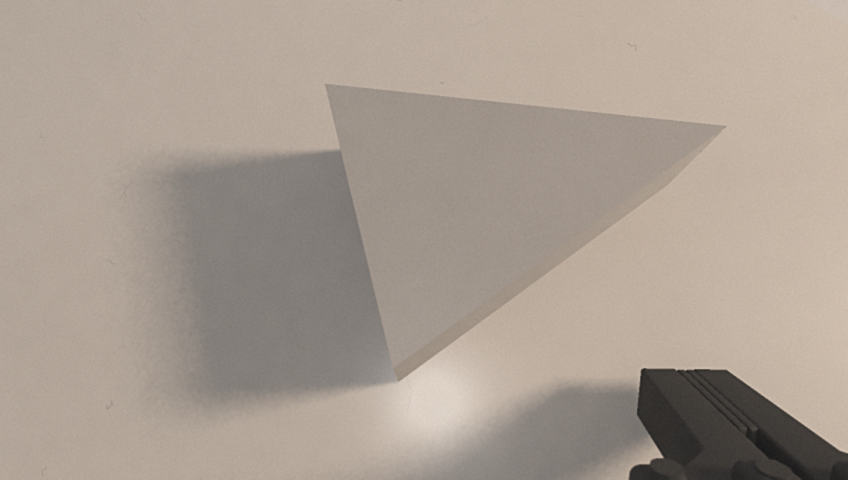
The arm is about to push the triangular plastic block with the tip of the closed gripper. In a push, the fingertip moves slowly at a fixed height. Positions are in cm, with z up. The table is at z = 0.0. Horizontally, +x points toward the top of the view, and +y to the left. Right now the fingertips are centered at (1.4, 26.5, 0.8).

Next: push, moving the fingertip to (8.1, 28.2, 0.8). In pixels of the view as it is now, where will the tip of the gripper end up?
(577, 119)

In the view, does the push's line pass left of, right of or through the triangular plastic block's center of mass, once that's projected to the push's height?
Right of it

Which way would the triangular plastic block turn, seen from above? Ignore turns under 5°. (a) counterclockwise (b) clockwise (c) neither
a
